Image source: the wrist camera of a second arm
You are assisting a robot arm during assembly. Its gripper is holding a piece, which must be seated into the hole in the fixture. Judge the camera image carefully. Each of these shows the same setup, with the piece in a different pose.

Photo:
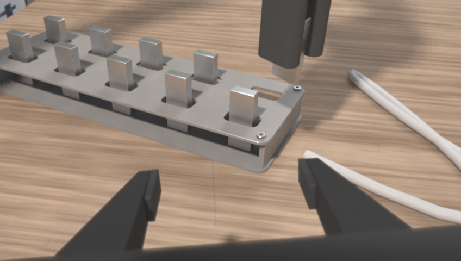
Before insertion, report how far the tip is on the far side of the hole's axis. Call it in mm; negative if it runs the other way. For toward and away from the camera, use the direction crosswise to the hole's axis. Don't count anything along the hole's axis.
-30.7
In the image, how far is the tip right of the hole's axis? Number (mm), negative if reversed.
10.9
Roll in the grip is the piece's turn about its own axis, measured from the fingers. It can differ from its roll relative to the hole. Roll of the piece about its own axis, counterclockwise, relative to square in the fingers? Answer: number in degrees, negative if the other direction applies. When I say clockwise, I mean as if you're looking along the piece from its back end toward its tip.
7
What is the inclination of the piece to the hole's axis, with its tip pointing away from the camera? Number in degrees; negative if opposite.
10
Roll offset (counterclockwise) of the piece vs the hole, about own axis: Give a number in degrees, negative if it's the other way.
-13
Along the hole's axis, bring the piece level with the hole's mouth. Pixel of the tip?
[280, 120]
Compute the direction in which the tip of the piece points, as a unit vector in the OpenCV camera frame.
[-0.04, 0.72, 0.69]

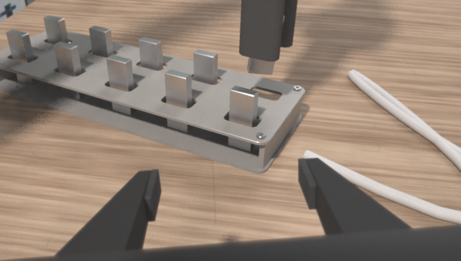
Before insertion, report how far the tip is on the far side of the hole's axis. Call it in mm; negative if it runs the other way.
-5.1
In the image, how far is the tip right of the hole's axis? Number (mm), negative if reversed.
-4.3
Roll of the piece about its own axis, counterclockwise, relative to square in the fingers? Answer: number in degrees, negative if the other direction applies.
31
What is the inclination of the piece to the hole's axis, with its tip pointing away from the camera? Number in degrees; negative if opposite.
2
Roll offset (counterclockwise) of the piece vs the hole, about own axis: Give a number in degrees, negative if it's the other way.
31
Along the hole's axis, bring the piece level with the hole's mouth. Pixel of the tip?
[257, 96]
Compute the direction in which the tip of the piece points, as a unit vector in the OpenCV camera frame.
[-0.13, 0.80, 0.58]

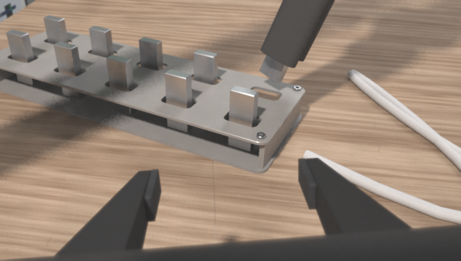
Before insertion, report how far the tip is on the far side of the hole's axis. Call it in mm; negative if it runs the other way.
5.6
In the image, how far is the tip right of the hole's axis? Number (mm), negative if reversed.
2.2
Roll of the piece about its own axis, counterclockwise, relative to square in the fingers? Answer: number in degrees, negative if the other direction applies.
-17
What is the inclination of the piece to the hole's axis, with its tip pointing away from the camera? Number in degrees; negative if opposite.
-6
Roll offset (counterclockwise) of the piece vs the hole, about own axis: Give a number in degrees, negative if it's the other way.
-17
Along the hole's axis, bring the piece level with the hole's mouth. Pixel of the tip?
[268, 89]
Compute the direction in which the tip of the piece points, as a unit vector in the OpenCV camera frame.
[-0.37, 0.80, 0.46]

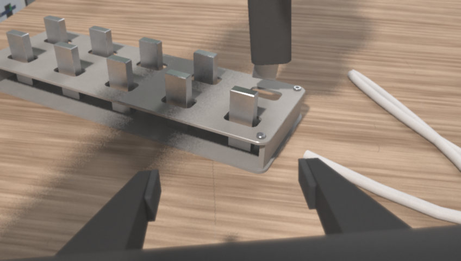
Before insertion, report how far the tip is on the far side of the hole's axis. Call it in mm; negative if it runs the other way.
1.5
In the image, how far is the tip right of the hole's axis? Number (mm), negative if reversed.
-1.7
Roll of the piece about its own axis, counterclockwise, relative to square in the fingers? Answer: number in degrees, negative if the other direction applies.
-1
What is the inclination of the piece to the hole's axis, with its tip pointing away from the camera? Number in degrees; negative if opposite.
-5
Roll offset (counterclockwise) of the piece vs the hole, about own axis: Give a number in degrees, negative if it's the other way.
23
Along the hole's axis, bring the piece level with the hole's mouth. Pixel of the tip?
[262, 91]
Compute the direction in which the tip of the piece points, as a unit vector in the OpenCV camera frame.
[-0.16, 0.86, 0.48]

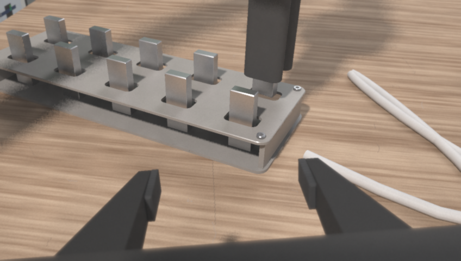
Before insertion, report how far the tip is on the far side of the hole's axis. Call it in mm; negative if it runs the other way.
0.1
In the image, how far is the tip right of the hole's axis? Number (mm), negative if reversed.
-0.5
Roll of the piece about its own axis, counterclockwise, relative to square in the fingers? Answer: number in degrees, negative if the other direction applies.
-7
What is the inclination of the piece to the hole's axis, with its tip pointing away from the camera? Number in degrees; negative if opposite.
1
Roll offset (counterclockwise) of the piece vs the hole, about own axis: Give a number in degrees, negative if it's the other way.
-7
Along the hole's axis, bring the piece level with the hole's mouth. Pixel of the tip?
[264, 93]
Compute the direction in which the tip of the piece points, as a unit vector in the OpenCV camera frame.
[-0.04, 0.83, 0.56]

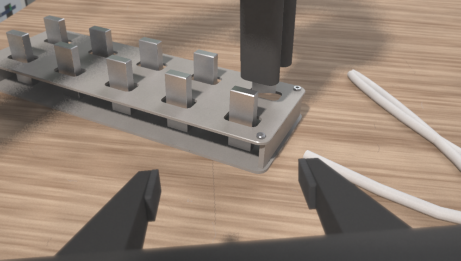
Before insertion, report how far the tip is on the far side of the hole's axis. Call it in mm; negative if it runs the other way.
-2.2
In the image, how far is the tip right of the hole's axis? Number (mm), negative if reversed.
-0.8
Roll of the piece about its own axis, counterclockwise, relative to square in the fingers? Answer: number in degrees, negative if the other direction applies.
21
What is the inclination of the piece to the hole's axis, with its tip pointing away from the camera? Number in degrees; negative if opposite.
7
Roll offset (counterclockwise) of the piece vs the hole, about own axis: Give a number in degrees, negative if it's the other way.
21
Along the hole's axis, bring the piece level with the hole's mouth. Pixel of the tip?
[263, 94]
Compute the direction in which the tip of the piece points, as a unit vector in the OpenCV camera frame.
[0.02, 0.77, 0.64]
